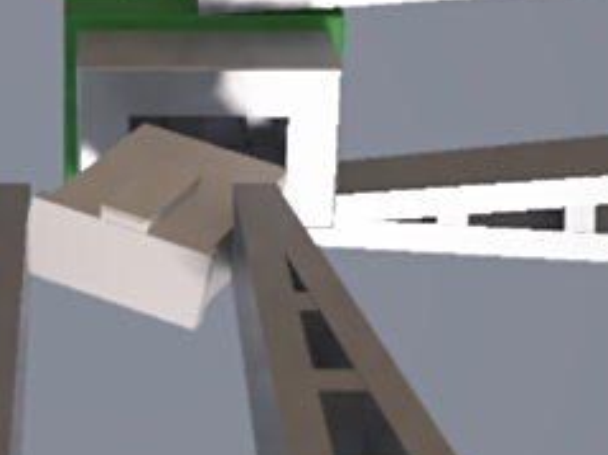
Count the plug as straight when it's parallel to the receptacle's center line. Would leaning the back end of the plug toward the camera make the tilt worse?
Yes
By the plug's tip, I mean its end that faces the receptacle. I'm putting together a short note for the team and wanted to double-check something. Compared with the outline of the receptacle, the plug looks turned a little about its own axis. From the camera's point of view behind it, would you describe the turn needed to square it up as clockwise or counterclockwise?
Counterclockwise
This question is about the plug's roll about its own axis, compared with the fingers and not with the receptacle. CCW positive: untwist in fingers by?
+11.8°
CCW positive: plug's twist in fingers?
-11.8°
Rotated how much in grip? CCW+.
-11.8°
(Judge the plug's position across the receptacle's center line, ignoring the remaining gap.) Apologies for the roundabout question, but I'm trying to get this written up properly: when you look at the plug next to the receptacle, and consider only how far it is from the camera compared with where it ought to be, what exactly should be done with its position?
Move it closer to the camera
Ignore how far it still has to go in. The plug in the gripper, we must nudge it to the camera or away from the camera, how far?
To the camera, 1.7 mm.
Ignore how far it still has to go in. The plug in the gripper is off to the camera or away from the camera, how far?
Away from the camera, 1.7 mm.
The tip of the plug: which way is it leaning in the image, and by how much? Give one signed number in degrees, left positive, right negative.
-20.4°
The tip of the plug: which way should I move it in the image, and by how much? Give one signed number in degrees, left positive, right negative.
20.4°
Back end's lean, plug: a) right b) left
b
